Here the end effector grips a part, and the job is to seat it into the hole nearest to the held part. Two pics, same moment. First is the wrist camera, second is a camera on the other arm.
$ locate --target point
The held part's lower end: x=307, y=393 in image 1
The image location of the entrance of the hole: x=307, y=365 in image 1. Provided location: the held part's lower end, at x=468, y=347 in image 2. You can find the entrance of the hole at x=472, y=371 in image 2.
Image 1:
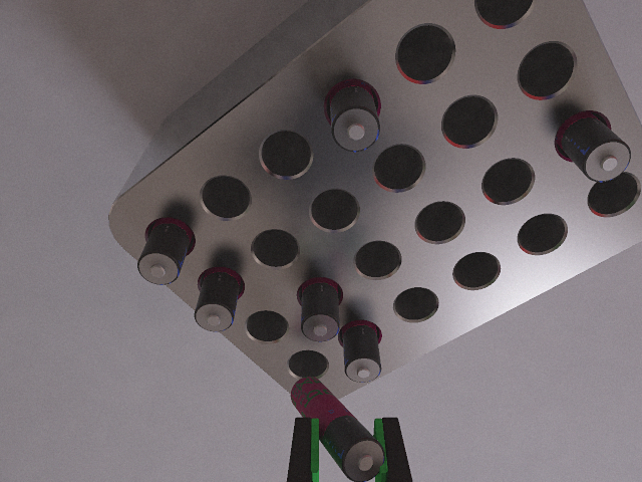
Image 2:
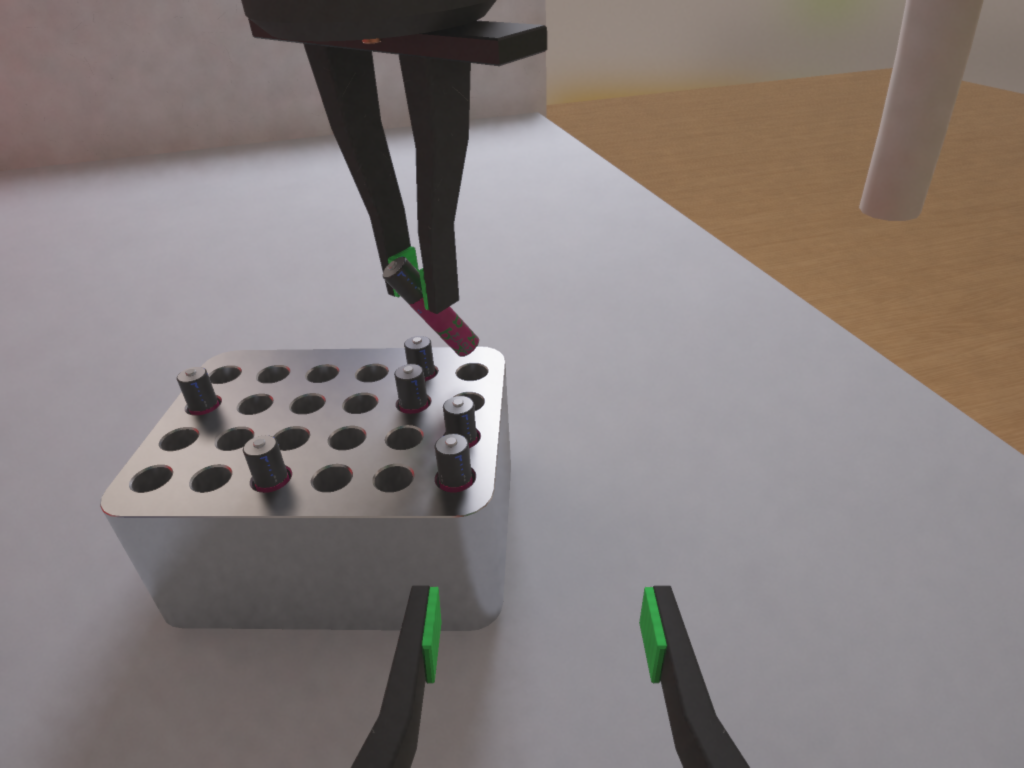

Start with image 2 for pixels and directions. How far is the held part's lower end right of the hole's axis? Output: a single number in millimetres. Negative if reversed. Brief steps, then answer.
Tip at x=468, y=347, hole at x=472, y=371
Gap along the axis ≈ 11.8 mm
Pushed straight in, it lands at x=471, y=372
Its miss has a component of 1.1 px left
Scale that way ≈ 2.54 px/mm
Offset = 1.1 / 2.54 = 0.4 mm
Final answer: -0.4
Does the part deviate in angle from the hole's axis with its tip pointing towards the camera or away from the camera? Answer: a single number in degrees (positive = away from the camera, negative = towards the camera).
+6
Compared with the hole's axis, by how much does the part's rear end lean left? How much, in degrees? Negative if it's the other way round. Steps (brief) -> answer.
Tip at x=468, y=347
30 mm back along its center line: x=419, y=294
If it were straight, that would be at x=462, y=275
The difference has a component of 44.5 px left
At about 2.82 px/mm, that's 44.5 / 2.82 = 15.8 mm
Its rear end leans asin(15.8 / 30) = 32° that way, so its tip points right
Final answer: +32
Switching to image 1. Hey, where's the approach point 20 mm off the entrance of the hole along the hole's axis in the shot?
x=307, y=416
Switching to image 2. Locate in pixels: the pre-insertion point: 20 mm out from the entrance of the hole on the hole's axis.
x=468, y=327
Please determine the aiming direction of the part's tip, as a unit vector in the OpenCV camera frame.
[0.55, 0.59, 0.59]
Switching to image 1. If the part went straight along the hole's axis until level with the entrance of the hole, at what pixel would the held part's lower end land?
x=307, y=364
